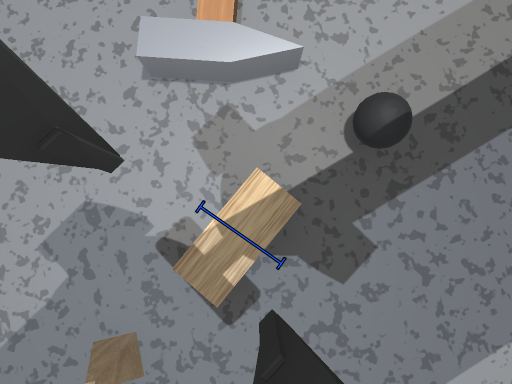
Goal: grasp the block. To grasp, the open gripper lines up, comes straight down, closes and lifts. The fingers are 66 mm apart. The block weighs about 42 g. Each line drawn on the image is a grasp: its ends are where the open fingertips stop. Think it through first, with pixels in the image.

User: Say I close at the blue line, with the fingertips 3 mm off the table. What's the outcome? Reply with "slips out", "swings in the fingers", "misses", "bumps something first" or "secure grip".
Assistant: Open fingertips: (200, 206) and (281, 263)
Way in: clear.
The fingers overlap it by 23 mm from their tips.
Width at the pads: 34 mm
Once gripped, the pads press on it about 5° from head-on.
Weight: about 42 g
Center of mass: (238, 234), 0 mm horizontally from the middle of where it's gripped
The pads can hold that.
Answer: secure grip
